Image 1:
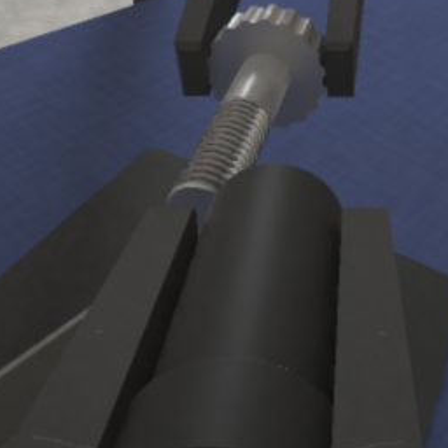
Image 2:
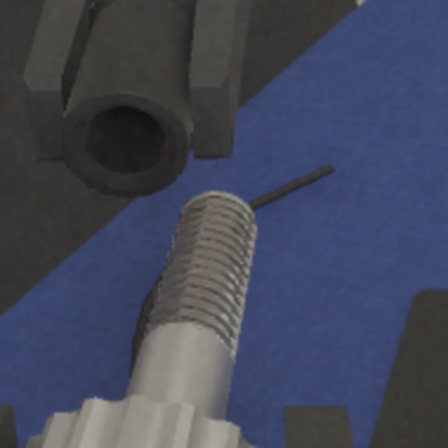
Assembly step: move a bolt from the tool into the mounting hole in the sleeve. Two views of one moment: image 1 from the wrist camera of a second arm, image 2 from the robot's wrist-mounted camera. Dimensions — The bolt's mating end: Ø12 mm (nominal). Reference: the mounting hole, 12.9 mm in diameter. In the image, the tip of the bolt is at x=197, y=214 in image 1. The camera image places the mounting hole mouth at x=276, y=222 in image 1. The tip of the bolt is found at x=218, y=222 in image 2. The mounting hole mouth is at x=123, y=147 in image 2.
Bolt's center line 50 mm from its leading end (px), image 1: x=268, y=69
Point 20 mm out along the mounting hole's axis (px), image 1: x=290, y=148
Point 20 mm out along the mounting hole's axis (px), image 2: x=106, y=232
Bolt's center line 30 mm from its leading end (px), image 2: x=182, y=374
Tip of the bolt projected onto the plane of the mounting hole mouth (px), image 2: x=220, y=179
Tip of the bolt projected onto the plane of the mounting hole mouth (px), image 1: x=181, y=258
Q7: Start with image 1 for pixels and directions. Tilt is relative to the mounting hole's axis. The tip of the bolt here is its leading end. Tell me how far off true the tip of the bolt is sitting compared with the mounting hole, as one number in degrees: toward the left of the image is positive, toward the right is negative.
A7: 5°
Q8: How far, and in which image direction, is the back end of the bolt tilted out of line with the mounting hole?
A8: 5° to the right
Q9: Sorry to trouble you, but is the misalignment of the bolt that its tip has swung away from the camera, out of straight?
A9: Yes
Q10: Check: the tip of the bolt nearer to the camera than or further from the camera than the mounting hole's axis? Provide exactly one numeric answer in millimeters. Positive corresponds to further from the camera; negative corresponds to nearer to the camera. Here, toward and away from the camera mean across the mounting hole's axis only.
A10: 10
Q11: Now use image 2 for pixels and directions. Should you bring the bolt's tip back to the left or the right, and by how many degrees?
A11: The left, 7°
